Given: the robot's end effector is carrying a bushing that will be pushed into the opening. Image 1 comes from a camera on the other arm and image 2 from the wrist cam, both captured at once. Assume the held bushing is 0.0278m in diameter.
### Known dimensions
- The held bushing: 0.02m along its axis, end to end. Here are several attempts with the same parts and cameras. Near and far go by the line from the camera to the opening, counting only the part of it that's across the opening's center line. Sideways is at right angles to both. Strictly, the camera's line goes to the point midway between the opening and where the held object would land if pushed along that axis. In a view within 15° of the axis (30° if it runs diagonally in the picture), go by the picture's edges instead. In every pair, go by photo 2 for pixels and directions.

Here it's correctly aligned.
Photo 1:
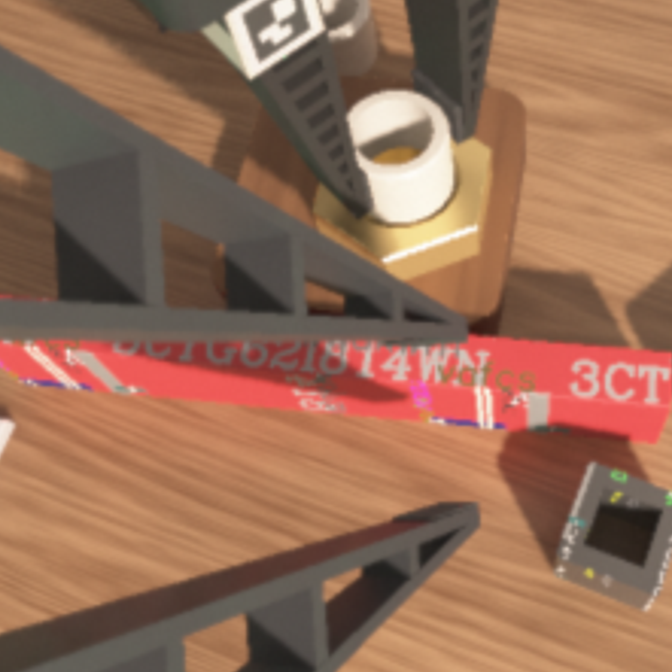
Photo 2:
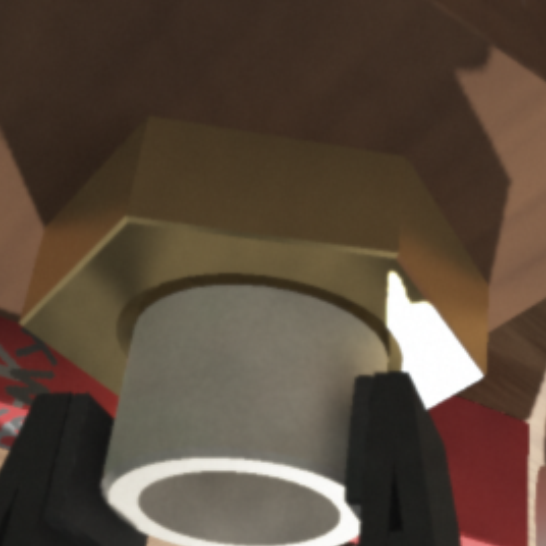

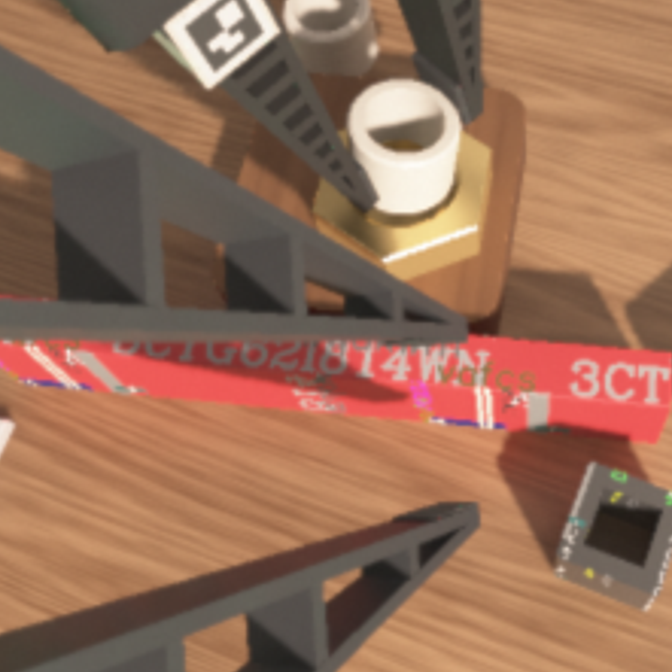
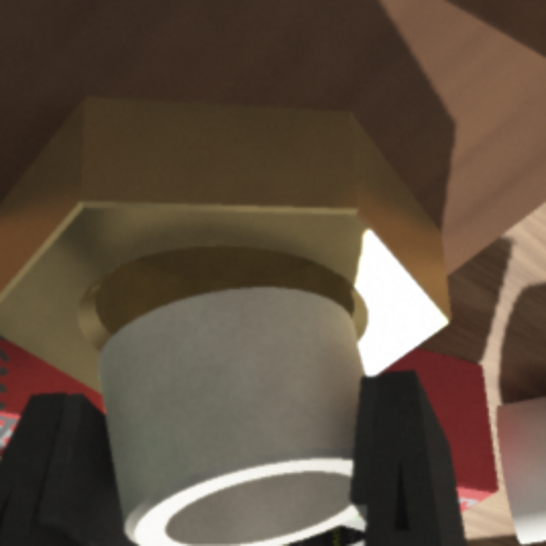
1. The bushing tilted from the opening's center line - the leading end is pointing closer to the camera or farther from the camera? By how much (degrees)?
closer, 1 degree
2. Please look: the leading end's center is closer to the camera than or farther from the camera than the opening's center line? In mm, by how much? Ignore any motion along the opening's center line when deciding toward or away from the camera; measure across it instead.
0.0 mm
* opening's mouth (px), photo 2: [229, 323]

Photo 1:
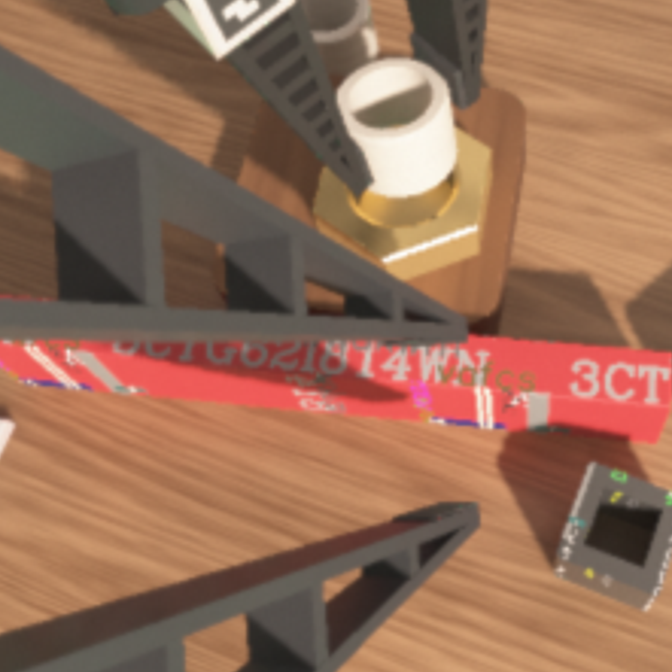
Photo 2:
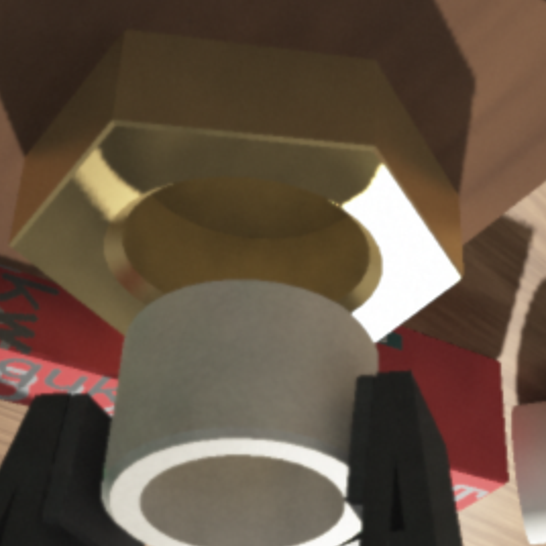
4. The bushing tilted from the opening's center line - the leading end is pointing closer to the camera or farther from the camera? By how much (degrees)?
farther, 6 degrees
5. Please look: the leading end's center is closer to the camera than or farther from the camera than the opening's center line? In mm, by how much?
farther, 1.6 mm
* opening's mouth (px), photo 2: [249, 264]
